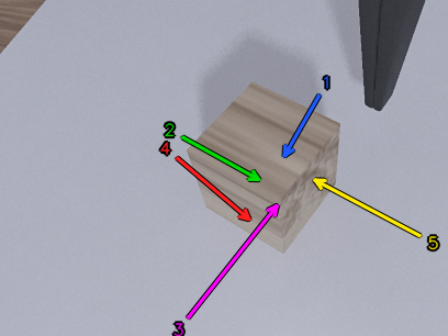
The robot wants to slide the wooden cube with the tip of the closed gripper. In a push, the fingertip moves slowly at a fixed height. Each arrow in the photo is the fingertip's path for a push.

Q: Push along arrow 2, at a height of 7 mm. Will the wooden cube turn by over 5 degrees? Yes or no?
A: No
